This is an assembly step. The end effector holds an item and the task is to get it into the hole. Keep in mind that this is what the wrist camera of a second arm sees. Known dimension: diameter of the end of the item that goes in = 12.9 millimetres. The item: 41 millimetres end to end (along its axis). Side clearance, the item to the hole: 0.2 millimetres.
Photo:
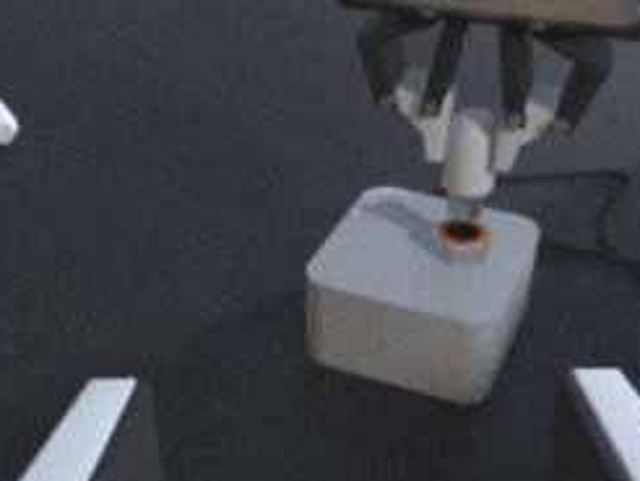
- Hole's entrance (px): x=462, y=231
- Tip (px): x=463, y=216
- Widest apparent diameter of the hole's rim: 35 px
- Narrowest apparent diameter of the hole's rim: 19 px
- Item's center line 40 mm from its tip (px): x=475, y=117
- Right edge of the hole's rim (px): x=480, y=233
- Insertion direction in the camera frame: [-0.01, 0.76, 0.64]
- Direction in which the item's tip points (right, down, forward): [-0.02, 0.76, 0.64]
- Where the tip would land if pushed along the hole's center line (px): x=462, y=231
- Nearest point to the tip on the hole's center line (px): x=464, y=216
